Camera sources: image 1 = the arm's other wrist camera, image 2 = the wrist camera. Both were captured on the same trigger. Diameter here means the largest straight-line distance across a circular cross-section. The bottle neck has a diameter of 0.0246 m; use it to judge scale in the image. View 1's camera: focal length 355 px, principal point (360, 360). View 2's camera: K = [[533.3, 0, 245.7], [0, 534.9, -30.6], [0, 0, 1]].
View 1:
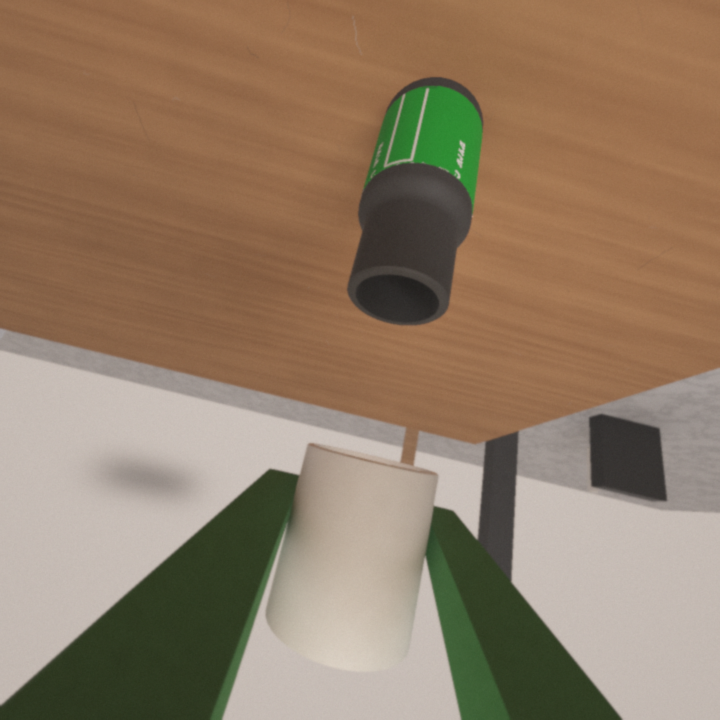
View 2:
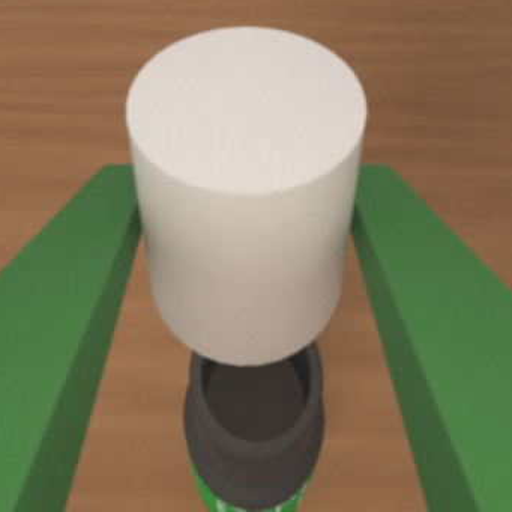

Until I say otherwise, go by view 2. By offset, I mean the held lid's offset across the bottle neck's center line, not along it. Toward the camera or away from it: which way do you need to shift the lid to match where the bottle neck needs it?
Toward
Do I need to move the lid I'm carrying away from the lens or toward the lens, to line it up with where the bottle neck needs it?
I need to move it toward the lens.
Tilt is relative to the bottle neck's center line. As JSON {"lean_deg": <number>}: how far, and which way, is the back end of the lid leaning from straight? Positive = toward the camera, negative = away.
{"lean_deg": -9}
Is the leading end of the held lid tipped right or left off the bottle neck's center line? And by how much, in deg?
1 degree right
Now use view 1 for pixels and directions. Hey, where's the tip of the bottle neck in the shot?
(396, 300)
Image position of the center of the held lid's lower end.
(372, 457)
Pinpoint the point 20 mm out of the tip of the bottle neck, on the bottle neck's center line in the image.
(380, 377)
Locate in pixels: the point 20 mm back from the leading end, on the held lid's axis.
(350, 559)
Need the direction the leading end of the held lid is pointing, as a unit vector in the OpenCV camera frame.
[0.22, -0.95, 0.21]
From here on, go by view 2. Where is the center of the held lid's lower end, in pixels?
(246, 259)
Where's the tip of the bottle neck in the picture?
(256, 370)
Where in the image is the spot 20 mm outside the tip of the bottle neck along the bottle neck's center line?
(258, 328)
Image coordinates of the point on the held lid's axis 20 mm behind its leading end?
(246, 161)
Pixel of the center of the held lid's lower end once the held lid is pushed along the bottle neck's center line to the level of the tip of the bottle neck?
(244, 348)
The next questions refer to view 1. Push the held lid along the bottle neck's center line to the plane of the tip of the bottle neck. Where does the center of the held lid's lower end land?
(401, 309)
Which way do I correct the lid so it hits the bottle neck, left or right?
left
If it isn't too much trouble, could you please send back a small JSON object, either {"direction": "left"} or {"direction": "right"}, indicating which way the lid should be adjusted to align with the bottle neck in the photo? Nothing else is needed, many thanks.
{"direction": "left"}
